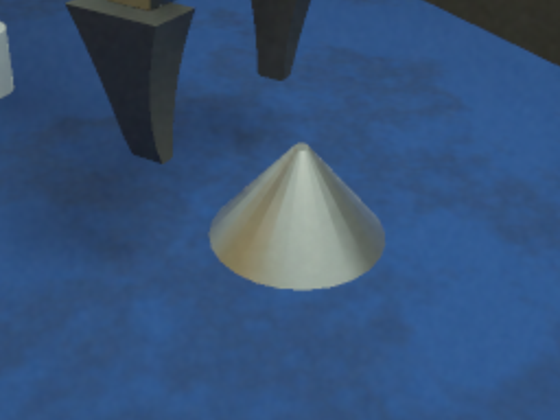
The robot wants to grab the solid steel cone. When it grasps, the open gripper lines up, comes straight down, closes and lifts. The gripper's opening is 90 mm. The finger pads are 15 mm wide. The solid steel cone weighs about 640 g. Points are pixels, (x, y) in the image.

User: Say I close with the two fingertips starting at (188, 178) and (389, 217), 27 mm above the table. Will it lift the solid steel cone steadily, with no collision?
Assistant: No
